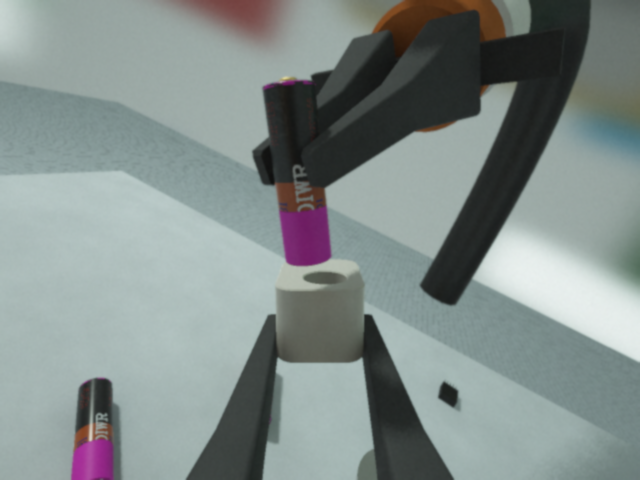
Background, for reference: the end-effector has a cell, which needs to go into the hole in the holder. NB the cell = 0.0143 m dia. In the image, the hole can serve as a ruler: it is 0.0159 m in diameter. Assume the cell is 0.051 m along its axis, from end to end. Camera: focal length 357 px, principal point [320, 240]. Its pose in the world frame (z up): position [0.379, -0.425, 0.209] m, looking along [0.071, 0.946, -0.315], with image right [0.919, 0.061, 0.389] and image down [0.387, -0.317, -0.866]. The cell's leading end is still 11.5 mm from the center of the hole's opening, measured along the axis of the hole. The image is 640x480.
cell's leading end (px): [308, 258]
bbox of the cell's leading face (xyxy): [285, 251, 331, 267]
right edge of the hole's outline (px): [346, 276]
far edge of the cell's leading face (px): [309, 251]
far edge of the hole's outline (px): [324, 270]
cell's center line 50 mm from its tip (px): [288, 83]
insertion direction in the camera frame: [0.00, 0.98, 0.20]
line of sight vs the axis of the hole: 72 deg
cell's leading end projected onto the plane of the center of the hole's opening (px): [309, 294]
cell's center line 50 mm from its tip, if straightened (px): [307, 85]
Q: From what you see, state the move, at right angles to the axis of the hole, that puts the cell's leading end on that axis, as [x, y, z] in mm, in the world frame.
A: [4.7, 18.0, -0.3]
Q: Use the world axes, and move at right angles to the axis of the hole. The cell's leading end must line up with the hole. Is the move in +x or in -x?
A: +x
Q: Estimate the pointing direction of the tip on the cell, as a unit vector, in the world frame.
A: [0.48, -0.03, -0.88]
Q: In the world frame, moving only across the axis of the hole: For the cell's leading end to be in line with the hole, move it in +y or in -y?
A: +y
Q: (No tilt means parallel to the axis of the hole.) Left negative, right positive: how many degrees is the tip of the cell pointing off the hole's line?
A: 6°
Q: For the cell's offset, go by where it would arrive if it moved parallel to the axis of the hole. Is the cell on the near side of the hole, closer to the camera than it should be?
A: Yes
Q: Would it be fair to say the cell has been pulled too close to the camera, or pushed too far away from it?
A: pulled
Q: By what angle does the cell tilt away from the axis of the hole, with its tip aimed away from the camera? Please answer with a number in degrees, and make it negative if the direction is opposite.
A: 5
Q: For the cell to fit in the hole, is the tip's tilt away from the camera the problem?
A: Yes
